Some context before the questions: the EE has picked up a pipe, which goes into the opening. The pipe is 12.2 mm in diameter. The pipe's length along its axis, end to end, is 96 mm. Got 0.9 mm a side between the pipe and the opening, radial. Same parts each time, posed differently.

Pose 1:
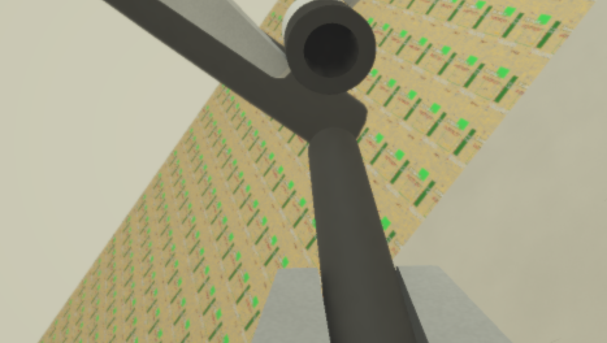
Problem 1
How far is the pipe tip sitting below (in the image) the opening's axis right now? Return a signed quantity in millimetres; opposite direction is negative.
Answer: +21.7
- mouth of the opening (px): (331, 50)
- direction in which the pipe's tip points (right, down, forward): [0.07, -0.35, 0.93]

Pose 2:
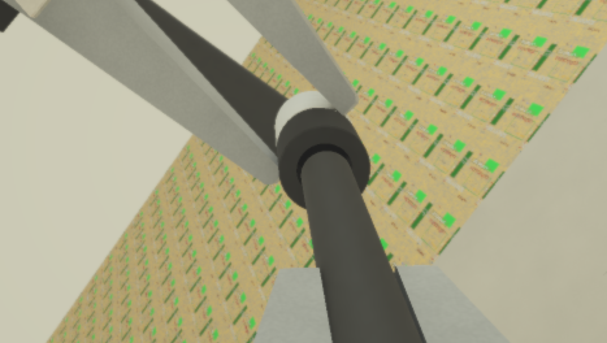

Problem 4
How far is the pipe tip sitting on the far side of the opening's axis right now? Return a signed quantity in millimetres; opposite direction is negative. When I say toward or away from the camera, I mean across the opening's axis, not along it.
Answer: -0.1
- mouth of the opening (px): (324, 170)
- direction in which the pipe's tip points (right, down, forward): [0.05, -0.25, 0.97]

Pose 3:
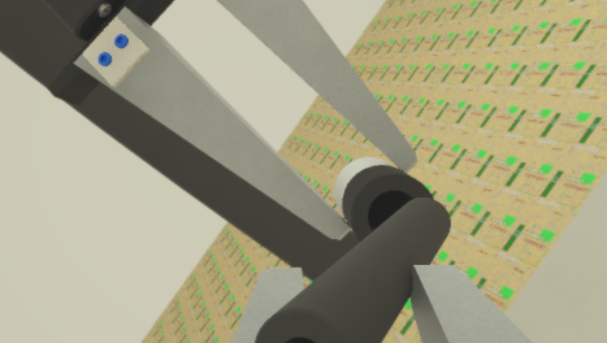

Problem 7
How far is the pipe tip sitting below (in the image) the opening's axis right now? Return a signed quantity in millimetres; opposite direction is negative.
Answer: -1.9
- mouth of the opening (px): (394, 216)
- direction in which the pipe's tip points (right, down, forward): [0.40, -0.06, 0.92]

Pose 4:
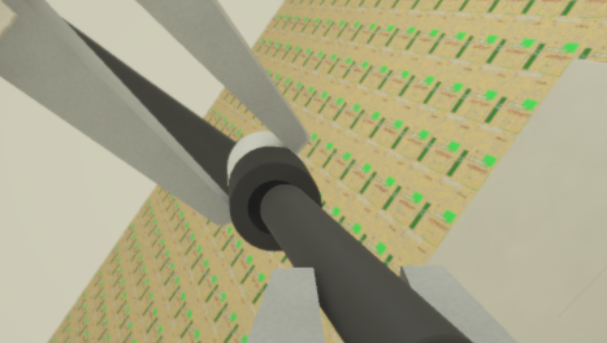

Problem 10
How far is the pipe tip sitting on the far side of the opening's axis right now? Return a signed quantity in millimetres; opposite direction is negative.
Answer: +0.7
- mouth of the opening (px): (275, 207)
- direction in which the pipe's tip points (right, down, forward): [-0.10, -0.11, 0.99]

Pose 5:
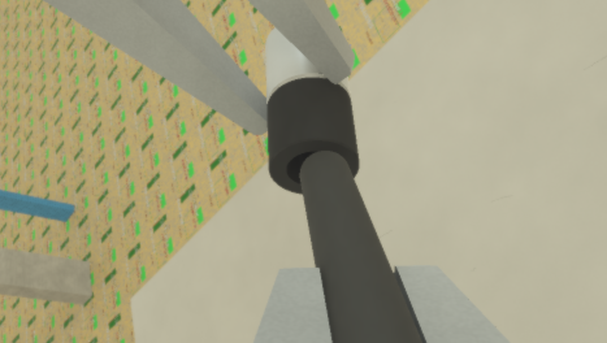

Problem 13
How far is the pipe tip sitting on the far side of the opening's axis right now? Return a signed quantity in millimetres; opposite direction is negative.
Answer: -4.1
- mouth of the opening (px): (313, 169)
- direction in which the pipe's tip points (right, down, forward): [0.04, -0.26, 0.97]

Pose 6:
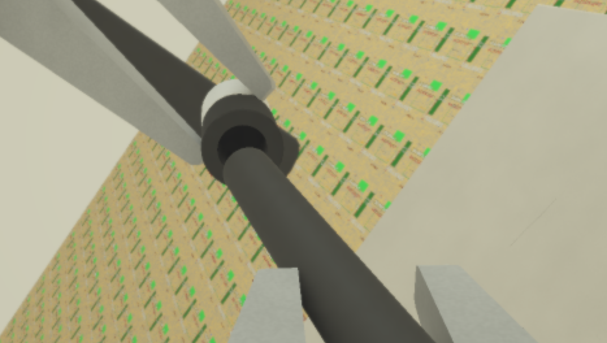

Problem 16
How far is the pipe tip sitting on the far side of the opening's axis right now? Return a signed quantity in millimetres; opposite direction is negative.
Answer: -1.5
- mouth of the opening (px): (242, 149)
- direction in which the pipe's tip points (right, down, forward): [-0.21, -0.27, 0.94]

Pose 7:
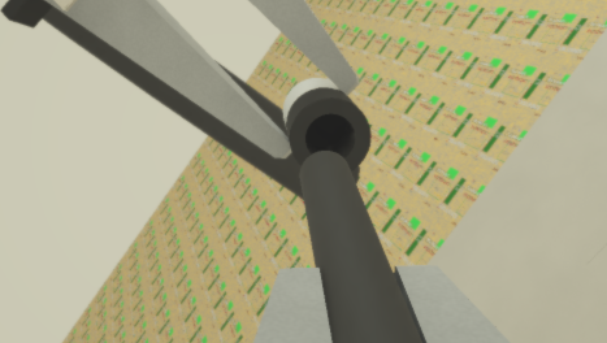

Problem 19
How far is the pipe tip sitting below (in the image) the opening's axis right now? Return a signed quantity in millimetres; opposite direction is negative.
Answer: +3.3
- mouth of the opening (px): (330, 138)
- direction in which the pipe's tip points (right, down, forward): [0.04, -0.26, 0.97]
